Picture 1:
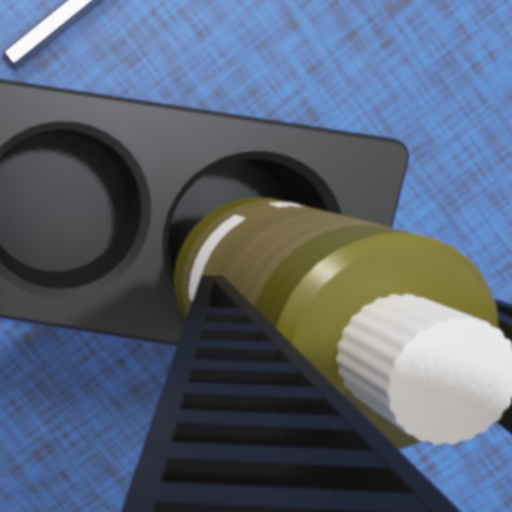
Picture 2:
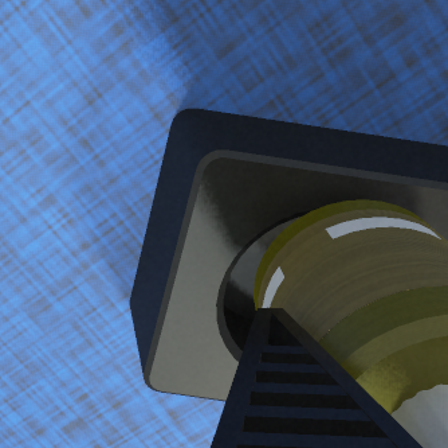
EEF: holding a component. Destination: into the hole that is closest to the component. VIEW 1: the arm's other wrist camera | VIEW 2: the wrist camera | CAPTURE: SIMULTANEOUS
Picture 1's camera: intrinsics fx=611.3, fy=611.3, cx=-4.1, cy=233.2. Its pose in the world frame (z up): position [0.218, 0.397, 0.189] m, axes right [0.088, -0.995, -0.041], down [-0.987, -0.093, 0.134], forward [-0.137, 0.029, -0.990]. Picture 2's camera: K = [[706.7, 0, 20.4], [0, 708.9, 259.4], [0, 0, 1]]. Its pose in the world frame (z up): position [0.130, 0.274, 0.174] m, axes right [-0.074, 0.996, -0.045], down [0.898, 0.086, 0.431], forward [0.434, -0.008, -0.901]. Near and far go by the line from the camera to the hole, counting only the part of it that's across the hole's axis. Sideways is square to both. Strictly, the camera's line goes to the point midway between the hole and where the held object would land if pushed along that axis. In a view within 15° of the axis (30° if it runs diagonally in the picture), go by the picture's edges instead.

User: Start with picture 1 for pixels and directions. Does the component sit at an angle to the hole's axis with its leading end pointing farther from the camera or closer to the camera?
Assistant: closer
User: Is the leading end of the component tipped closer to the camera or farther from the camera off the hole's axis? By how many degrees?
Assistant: 5° closer
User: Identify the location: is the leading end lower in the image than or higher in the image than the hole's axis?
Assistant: lower
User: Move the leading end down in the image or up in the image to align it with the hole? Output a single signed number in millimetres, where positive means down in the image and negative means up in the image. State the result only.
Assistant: -7.6
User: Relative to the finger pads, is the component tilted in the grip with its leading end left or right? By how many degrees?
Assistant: 5° left
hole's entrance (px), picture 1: [252, 241]
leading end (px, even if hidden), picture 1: [248, 273]
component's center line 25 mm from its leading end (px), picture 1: [303, 303]
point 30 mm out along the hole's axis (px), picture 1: [308, 263]
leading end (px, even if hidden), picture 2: [346, 283]
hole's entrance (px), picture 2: [320, 302]
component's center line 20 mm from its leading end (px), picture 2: [377, 330]
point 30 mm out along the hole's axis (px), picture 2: [376, 383]
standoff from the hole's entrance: 4.9 mm
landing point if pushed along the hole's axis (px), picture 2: [337, 272]
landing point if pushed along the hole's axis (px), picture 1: [240, 269]
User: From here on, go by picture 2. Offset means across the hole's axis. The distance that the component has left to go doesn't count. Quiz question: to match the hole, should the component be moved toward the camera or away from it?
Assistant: Away from it
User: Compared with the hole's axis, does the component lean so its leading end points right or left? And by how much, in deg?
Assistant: 2° right
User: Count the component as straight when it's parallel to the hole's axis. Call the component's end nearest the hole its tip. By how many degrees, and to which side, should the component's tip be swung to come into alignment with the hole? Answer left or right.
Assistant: 2 degrees, left
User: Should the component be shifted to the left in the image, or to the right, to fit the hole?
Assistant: It should be shifted to the left.
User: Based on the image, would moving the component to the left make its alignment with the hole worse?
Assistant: No
